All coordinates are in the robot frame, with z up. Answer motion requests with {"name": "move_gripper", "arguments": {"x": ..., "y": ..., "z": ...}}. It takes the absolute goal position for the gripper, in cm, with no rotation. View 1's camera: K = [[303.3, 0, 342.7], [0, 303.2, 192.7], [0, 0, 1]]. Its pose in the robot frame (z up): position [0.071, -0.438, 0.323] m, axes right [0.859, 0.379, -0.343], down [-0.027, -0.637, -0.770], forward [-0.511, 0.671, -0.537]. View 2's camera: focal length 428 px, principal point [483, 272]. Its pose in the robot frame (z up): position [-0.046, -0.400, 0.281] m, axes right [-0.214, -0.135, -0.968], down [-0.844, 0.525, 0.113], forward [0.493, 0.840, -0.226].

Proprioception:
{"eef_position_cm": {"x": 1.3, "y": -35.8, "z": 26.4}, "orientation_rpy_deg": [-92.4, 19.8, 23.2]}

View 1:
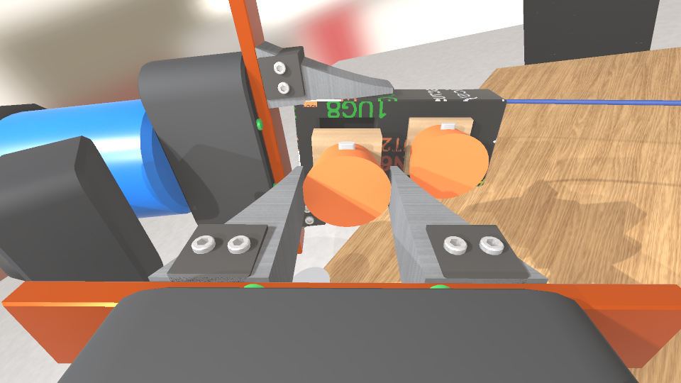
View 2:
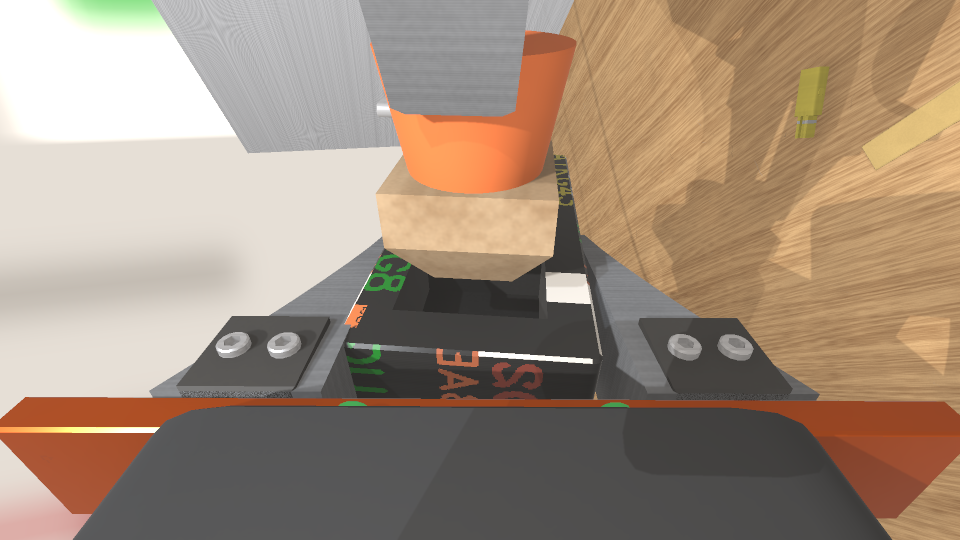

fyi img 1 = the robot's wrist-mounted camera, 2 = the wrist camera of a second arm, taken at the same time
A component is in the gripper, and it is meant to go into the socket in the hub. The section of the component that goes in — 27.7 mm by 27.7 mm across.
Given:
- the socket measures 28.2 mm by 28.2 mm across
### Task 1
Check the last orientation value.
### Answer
[-92.4, 19.8, 23.2]

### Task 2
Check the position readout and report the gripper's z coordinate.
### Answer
26.4

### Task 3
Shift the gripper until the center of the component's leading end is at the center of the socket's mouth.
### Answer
{"name": "move_gripper", "arguments": {"x": 1.2, "y": -35.5, "z": 26.4}}
